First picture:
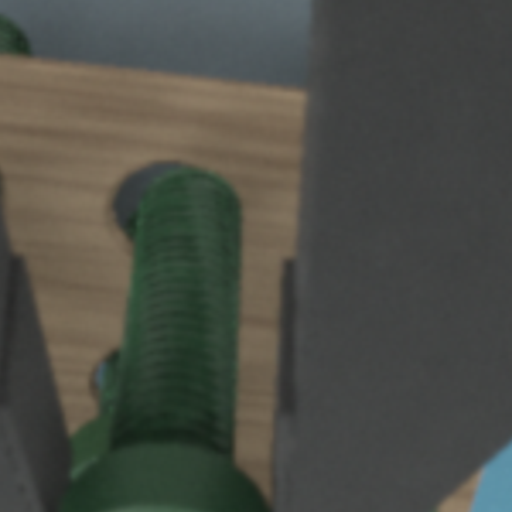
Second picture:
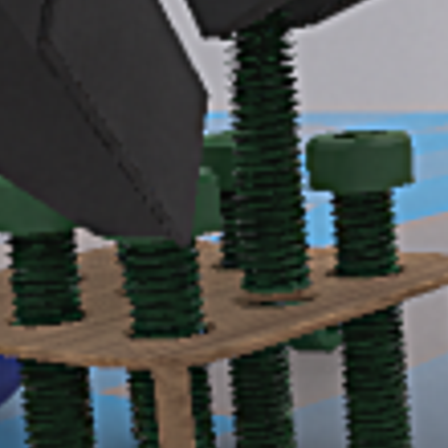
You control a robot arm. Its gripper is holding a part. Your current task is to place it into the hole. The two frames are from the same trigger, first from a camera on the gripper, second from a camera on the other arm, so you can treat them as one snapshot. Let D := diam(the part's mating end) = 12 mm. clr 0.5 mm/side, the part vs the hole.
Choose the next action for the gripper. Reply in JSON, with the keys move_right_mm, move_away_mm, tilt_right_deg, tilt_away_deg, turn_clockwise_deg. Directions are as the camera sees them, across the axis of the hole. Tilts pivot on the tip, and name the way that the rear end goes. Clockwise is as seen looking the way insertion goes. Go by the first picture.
{"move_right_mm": -2.6, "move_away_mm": 2.7, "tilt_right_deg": 0, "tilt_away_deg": 0, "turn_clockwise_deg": 0}
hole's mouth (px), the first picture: (168, 215)
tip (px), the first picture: (191, 209)
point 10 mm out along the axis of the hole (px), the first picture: (163, 264)
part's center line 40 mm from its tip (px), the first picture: (172, 444)
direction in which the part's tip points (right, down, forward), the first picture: [0.07, -0.63, 0.77]
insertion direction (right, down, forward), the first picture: [0.07, -0.63, 0.77]
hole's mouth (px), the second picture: (274, 298)
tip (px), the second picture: (277, 287)
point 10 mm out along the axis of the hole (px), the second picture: (269, 238)
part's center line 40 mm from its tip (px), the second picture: (259, 39)
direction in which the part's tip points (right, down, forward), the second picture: [0.06, 1.00, 0.03]
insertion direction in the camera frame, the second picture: [0.06, 1.00, 0.03]
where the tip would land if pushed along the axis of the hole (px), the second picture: (278, 302)
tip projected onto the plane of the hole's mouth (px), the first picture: (192, 198)

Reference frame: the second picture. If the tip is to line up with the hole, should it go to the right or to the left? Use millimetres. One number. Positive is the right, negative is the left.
-1
